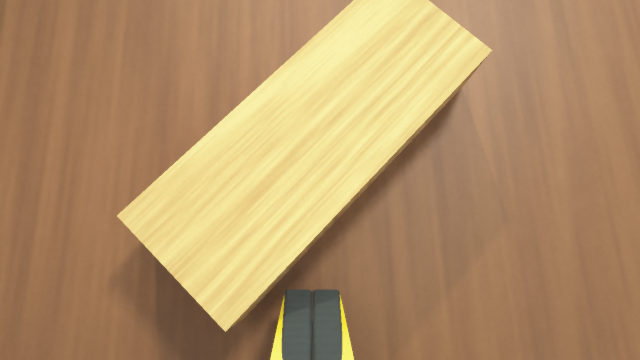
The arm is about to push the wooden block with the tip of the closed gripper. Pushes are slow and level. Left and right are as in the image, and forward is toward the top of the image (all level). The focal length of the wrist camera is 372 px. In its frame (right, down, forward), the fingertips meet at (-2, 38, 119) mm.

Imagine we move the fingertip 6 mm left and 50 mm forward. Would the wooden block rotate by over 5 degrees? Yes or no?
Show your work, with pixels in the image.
The push goes from (312, 299) to (297, 149).
In the image, it goes mostly up.
The center of mass is at (316, 141).
The push's line passes left of the center of mass.
Pushing up, left of the center of mass, turns it clockwise.
Answer: Yes
